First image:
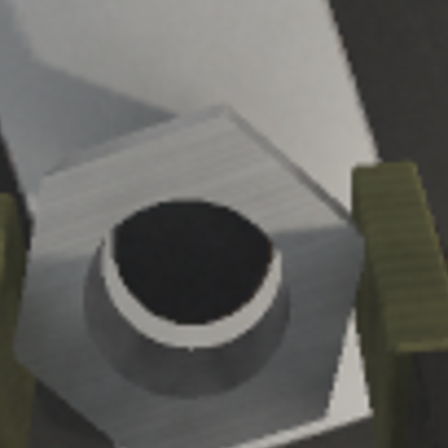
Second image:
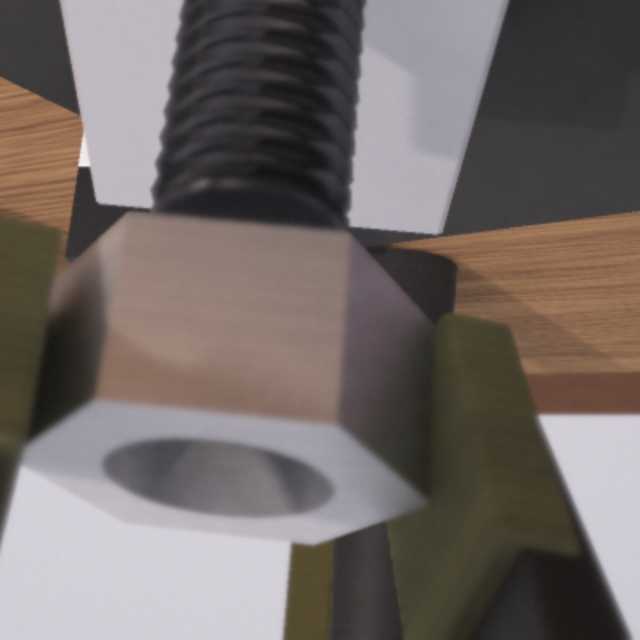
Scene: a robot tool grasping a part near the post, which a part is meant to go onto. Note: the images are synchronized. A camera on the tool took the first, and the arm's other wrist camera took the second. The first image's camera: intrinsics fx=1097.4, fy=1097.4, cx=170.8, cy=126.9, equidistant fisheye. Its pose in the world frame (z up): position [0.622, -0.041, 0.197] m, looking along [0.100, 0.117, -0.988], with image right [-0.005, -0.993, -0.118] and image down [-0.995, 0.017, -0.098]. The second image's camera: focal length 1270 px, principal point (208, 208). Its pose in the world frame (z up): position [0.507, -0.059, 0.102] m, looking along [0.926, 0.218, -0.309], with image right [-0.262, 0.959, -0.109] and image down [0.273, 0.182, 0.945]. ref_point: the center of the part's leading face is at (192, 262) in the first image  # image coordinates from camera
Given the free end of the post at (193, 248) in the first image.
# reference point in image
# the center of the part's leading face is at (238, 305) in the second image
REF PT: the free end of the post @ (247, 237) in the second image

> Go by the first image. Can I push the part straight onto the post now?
Yes. It's lined up and straight, so guide it straight on.
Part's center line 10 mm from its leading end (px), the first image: (189, 284)
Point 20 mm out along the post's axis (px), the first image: (187, 290)
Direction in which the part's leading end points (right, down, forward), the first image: [0.05, -0.10, 0.99]
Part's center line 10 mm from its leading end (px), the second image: (226, 405)
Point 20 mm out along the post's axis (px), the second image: (224, 432)
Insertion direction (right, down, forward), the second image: [0.12, -0.86, 0.50]
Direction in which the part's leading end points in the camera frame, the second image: [0.12, -0.86, 0.50]
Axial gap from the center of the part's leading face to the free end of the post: 7.4 mm
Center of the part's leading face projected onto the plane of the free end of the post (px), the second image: (246, 236)
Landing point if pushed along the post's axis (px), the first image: (193, 248)
